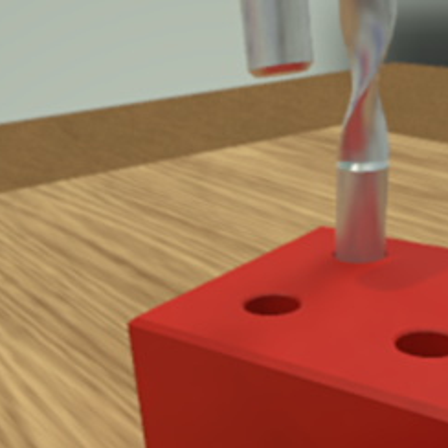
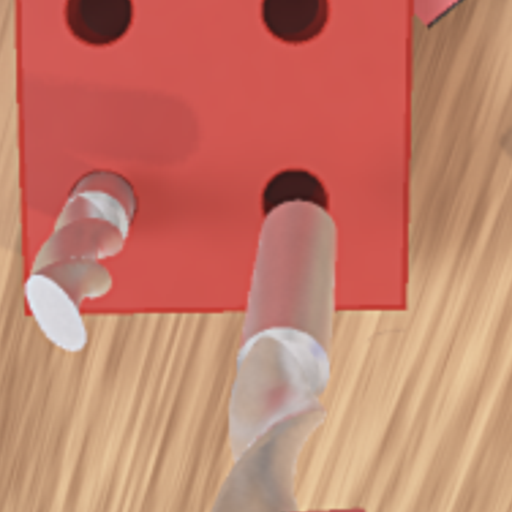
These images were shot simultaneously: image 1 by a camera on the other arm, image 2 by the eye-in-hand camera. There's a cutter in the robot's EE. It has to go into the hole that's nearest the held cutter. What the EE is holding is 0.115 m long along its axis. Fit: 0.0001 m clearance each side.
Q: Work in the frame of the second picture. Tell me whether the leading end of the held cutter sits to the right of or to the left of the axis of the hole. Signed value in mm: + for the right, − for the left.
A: -1.7
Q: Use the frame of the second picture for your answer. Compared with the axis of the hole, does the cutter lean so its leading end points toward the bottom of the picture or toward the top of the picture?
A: up
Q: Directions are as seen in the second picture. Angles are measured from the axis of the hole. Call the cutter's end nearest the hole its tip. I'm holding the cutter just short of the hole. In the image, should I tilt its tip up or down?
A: Down
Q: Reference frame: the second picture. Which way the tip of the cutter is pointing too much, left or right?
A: It points too much to the right.
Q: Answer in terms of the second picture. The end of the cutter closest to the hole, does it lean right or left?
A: It leans right.
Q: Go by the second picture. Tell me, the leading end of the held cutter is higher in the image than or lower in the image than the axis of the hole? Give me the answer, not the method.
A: higher
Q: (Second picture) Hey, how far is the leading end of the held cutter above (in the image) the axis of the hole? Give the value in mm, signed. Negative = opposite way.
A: 2.8
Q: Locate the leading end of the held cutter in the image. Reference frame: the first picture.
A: (281, 74)
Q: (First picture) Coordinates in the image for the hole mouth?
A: (272, 303)
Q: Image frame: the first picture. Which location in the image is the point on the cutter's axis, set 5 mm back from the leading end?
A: (278, 44)
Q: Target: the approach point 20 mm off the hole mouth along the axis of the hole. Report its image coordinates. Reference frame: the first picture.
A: (268, 212)
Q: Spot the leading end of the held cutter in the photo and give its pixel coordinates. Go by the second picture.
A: (299, 233)
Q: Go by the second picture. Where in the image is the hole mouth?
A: (294, 201)
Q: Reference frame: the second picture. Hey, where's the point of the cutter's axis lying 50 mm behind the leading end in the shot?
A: (283, 368)
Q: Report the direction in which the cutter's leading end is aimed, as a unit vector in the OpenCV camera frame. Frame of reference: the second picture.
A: [0.02, -0.47, 0.88]
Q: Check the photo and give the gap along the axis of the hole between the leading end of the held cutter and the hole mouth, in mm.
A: 45.9 mm
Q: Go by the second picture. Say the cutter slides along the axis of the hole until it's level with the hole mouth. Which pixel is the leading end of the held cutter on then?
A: (286, 188)
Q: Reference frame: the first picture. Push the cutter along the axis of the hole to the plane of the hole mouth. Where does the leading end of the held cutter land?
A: (286, 303)
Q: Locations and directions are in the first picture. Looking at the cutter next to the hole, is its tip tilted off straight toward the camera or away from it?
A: Its tip is tilted off toward the camera.
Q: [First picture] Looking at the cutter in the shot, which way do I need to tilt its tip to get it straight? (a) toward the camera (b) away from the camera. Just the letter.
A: b
